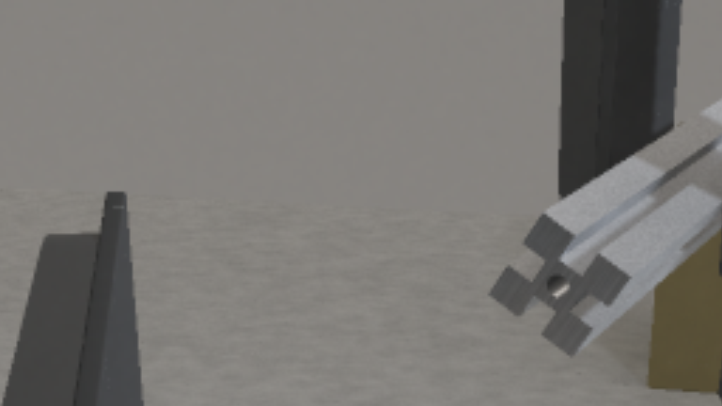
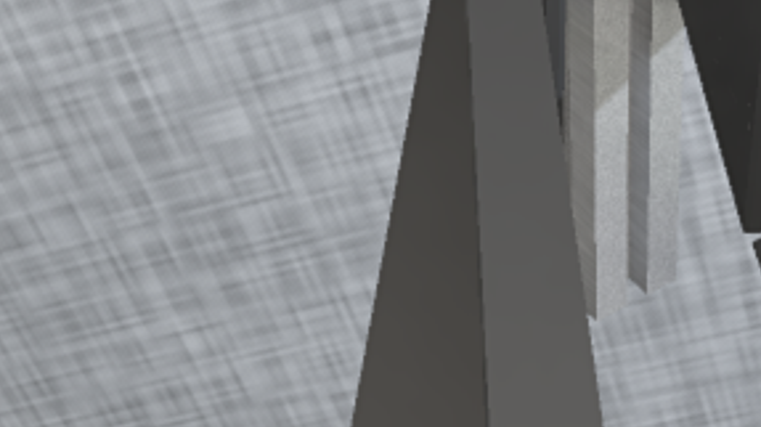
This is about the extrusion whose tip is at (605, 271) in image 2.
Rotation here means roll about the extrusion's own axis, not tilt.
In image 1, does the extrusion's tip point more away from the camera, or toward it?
toward
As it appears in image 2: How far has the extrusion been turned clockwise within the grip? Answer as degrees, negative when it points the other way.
-31
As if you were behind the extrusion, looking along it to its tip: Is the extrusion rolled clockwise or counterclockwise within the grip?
counterclockwise
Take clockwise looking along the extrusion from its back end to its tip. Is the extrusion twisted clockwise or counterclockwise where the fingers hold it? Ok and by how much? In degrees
counterclockwise, 31 degrees
